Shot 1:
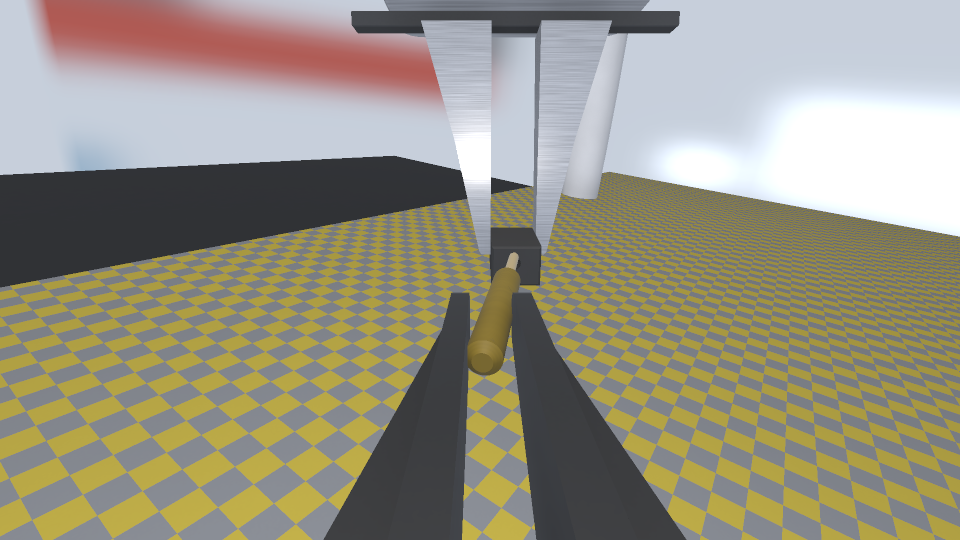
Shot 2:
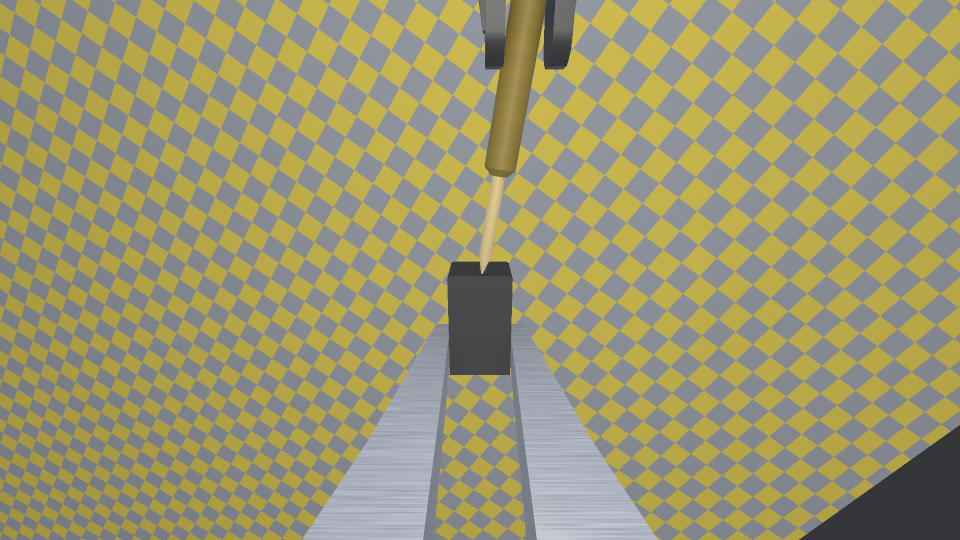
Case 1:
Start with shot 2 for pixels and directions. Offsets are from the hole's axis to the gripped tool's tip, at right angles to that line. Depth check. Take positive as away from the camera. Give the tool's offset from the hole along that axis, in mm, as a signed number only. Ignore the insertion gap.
-4.3
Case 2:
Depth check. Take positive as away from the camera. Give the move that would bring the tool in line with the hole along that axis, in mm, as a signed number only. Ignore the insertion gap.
+4.3
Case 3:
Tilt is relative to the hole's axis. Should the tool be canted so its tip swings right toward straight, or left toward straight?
Right
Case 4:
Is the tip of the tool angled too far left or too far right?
Too far left
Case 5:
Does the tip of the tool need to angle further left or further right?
Further right
